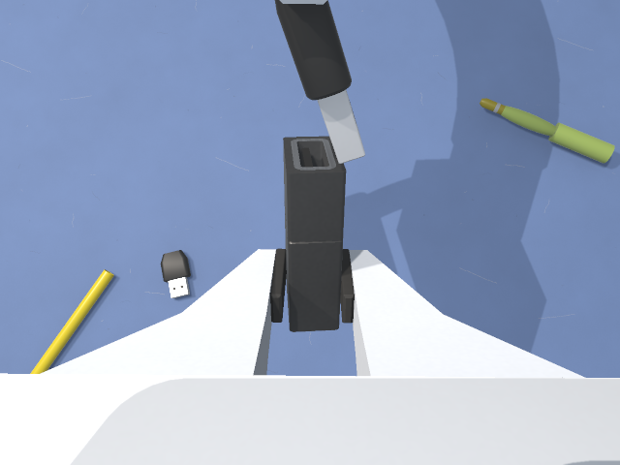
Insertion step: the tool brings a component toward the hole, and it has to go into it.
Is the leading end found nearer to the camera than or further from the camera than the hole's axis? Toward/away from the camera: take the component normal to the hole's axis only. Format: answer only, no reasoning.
nearer
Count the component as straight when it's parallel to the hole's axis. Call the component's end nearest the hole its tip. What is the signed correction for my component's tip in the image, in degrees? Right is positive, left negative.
-19°
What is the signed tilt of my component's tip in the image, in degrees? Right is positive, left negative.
19°
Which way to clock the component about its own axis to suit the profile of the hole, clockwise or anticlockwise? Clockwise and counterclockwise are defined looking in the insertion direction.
anticlockwise
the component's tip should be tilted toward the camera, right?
yes
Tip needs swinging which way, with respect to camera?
Toward the camera.
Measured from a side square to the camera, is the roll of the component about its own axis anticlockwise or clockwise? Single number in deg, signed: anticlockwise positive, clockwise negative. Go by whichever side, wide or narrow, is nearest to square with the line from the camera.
-2
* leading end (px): [349, 146]
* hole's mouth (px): [312, 153]
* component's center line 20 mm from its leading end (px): [311, 28]
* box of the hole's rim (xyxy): [296, 140, 329, 167]
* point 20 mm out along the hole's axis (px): [313, 34]
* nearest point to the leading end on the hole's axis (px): [312, 139]
